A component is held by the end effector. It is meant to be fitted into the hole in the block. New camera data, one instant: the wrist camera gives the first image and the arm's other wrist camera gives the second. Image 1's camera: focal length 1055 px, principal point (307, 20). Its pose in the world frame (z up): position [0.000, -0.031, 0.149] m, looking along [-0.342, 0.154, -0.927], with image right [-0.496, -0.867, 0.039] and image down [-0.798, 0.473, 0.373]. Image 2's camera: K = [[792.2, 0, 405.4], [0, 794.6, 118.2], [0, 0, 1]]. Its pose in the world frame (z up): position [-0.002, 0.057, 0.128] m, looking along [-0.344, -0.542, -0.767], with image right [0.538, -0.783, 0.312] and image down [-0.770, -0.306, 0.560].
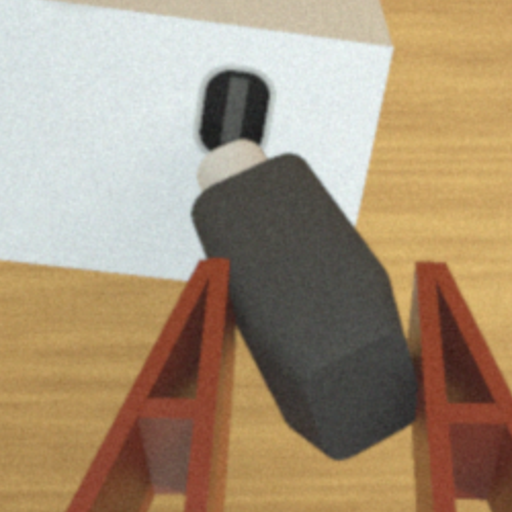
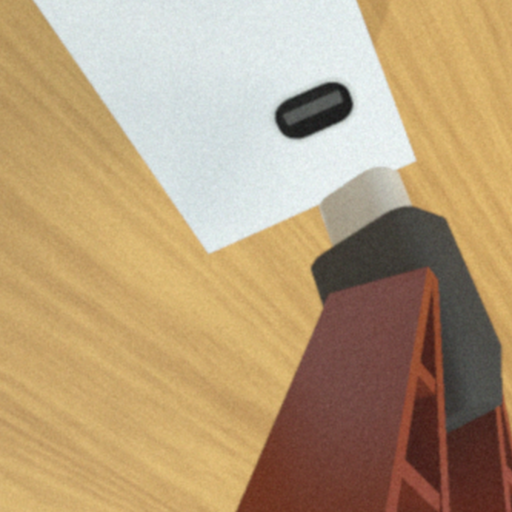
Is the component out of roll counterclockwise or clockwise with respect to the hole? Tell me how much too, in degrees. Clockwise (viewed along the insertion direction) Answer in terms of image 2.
24.2 degrees counterclockwise
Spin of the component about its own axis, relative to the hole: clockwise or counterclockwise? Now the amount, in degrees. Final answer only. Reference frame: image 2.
24.2 degrees counterclockwise
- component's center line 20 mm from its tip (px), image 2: (411, 327)
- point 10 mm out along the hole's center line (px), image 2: (329, 149)
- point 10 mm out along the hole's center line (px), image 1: (232, 153)
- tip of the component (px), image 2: (358, 189)
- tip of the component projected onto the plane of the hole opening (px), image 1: (239, 104)
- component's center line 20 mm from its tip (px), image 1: (308, 304)
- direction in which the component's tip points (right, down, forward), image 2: [-0.35, -0.80, 0.48]
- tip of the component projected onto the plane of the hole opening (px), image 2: (324, 108)
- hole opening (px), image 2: (314, 110)
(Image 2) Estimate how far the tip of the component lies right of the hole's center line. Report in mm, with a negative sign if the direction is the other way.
1.5
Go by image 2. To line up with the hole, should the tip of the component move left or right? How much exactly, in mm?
1.5 mm left
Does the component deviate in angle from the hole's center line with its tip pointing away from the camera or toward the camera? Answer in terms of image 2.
toward
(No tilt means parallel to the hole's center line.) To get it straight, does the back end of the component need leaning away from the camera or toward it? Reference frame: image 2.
Toward the camera
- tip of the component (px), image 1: (235, 185)
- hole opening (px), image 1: (234, 114)
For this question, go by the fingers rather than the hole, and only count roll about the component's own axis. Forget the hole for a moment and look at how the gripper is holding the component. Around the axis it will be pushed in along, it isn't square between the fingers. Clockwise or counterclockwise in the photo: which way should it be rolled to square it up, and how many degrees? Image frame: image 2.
clockwise, 13.4 degrees
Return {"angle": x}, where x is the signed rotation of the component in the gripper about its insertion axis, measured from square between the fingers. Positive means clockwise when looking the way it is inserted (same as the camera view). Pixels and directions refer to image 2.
{"angle": -13.4}
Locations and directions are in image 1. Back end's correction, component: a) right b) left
b
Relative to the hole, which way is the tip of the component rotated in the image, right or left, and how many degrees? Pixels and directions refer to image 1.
Left, 21.4 degrees
